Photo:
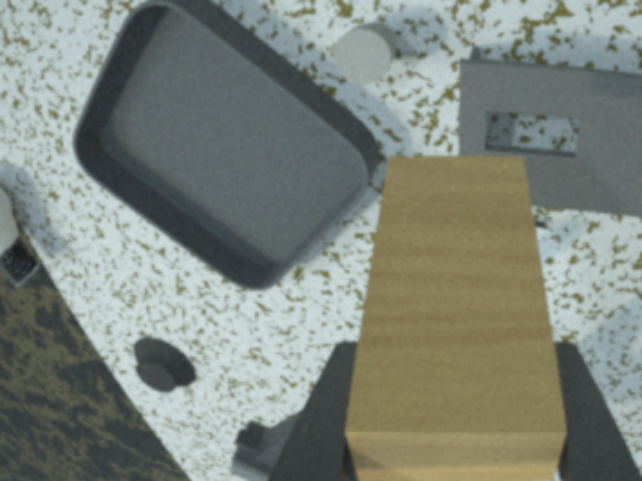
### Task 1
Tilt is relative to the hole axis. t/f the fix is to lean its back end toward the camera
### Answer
true
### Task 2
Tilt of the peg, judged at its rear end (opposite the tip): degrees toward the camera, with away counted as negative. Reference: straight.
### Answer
-2.3°
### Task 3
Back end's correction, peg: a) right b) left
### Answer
b
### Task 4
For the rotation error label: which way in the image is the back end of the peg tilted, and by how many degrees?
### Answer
Right, 7.0°
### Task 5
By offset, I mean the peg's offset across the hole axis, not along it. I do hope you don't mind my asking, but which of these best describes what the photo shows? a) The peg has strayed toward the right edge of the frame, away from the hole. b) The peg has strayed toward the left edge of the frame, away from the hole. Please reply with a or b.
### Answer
b
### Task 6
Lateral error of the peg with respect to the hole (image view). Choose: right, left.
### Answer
Left
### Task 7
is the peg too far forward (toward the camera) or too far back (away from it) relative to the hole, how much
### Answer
too far forward, 15.0 mm
